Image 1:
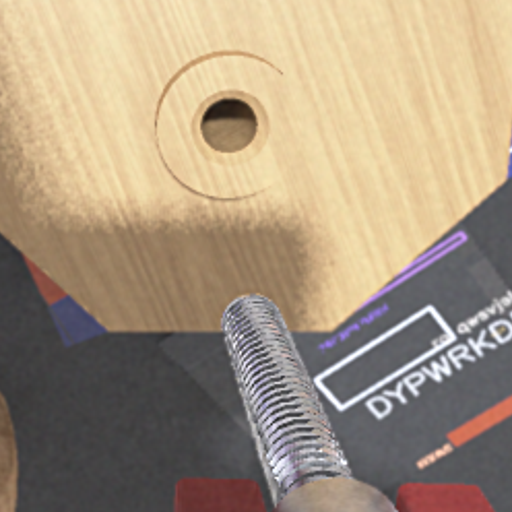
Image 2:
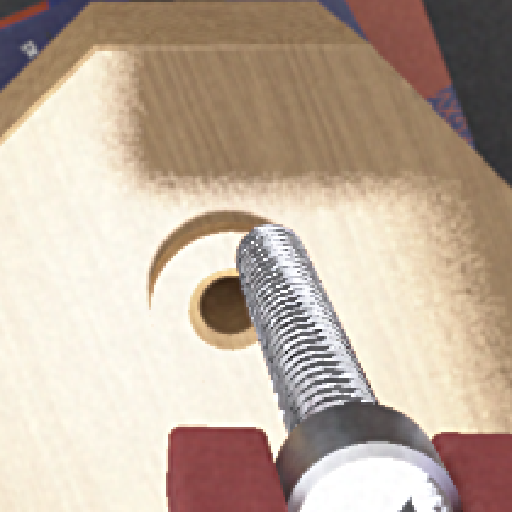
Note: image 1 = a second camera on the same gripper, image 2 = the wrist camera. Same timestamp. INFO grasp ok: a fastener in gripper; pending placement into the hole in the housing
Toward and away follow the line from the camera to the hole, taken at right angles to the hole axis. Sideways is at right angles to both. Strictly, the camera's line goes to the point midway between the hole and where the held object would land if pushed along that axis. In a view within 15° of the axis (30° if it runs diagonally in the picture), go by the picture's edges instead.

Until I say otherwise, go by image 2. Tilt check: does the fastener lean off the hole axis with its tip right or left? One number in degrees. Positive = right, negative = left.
0.9

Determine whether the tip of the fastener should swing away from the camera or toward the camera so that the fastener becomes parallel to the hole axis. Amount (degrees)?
0.4 degrees toward

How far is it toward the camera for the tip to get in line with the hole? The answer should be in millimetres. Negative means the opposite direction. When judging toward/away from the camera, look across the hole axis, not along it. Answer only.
-21.8

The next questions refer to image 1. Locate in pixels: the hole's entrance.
[230, 128]

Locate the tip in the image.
[250, 320]

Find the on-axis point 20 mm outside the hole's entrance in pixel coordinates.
[244, 156]

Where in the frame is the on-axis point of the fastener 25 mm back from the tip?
[278, 395]

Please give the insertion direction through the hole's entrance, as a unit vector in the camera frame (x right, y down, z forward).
[0.00, -0.28, 0.96]

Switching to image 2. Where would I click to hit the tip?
[269, 256]

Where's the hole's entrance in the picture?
[231, 309]

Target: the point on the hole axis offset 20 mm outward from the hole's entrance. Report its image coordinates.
[248, 361]

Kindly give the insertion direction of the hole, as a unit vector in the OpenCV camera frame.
[0.00, -0.20, 0.98]

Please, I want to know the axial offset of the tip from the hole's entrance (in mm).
36.0

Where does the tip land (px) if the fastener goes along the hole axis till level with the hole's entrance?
[236, 178]

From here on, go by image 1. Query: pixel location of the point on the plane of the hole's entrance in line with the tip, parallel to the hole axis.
[225, 243]

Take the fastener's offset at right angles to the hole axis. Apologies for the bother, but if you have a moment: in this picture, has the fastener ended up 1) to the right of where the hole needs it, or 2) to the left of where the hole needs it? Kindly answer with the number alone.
2
